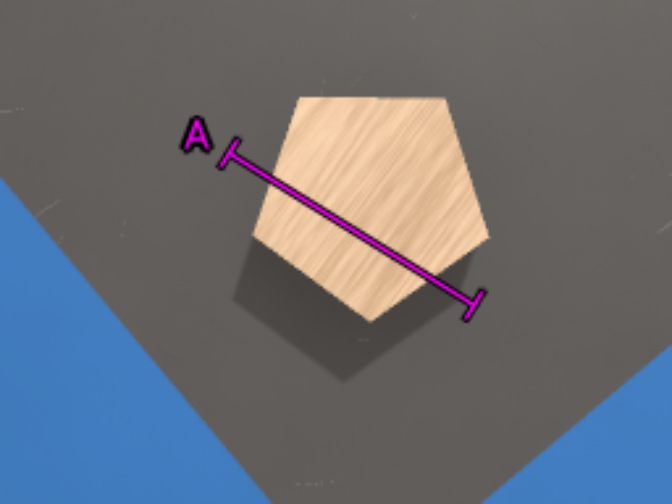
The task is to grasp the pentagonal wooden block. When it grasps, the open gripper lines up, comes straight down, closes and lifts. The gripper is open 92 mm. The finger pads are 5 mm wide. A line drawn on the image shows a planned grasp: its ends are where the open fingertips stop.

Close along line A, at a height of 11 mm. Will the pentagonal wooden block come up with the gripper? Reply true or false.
true
